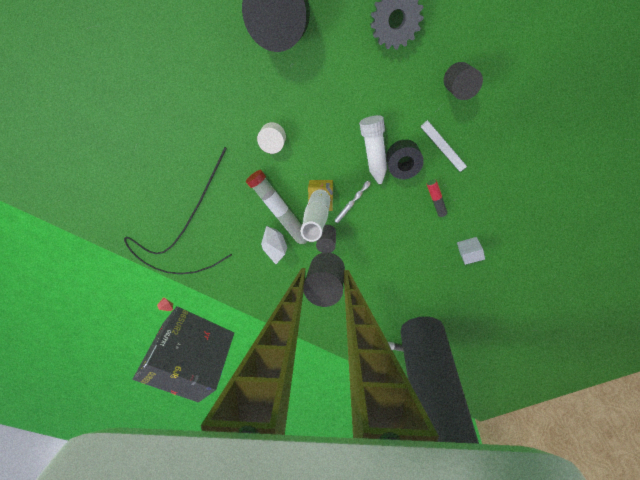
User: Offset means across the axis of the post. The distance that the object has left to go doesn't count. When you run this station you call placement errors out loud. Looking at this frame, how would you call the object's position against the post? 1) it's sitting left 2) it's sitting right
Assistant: 2
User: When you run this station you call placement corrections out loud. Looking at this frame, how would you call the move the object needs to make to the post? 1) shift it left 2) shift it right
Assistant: 1
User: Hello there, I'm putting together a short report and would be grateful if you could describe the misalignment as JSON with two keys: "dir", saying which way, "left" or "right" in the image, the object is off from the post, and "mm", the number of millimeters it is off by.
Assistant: {"dir": "right", "mm": 15.7}
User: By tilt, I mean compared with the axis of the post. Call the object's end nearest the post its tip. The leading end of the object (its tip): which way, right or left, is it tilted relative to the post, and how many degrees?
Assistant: Right, 2°
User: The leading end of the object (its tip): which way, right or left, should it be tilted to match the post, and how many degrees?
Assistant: Left, 2°
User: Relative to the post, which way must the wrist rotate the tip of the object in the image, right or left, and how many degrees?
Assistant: Left, 2 degrees
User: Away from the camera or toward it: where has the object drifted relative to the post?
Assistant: Away from it
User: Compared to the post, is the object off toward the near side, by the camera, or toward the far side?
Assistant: Toward the far side, 6.5 mm.
